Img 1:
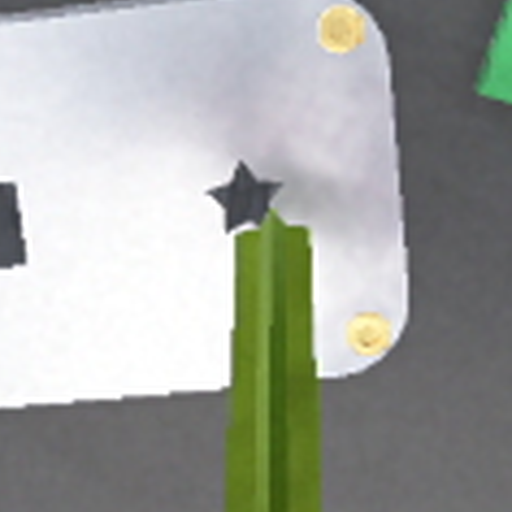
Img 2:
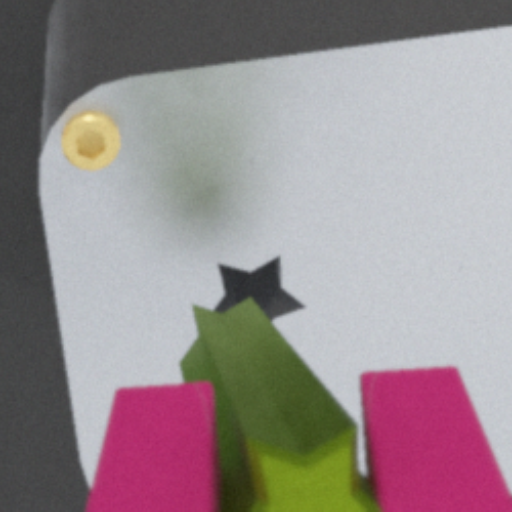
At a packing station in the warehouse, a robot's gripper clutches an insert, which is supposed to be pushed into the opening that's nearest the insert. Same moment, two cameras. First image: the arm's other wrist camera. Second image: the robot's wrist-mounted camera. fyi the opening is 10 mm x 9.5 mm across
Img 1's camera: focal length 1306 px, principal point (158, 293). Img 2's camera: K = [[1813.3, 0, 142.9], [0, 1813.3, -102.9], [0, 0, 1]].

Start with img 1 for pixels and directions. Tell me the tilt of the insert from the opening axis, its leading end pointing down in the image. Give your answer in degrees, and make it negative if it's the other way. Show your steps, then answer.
Leading end at (273, 237)
30 mm back along its center line: (273, 413)
If it were straight, that would be at (267, 307)
The difference has a component of 112.5 px down in the image
At about 10.04 px/mm, that's 112.5 / 10.04 = 11.2 mm
Its tail end leans asin(11.2 / 30) = 22° that way, so its leading end points up in the image
Final answer: -22

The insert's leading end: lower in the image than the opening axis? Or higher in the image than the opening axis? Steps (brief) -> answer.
Leading end at (273, 237), opening at (245, 199)
Gap along the axis ≈ 12.3 mm
Pushed straight in, it lands at (275, 216)
Its miss has a component of 15.6 px down in the image
Scale that way ≈ 7.92 px/mm
Offset = 15.6 / 7.92 = 2.0 mm
Final answer: Lower

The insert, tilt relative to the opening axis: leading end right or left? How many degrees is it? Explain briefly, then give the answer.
Leading end at (273, 237)
30 mm back along its center line: (273, 413)
If it were straight, that would be at (267, 307)
The difference has a component of 7.7 px right
At about 10.58 px/mm, that's 7.7 / 10.58 = 0.7 mm
Its tail end leans asin(0.7 / 30) = 1° that way, so its leading end points left
Final answer: 1 deg left

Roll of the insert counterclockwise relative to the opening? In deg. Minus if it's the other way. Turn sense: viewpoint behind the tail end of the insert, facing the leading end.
-2
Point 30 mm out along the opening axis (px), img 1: (233, 255)
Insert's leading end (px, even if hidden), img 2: (225, 341)
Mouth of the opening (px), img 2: (254, 298)
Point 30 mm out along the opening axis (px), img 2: (288, 468)
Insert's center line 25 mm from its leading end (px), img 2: (241, 374)
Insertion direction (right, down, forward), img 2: [-0.03, -0.24, 0.97]
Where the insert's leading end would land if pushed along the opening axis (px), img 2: (215, 280)
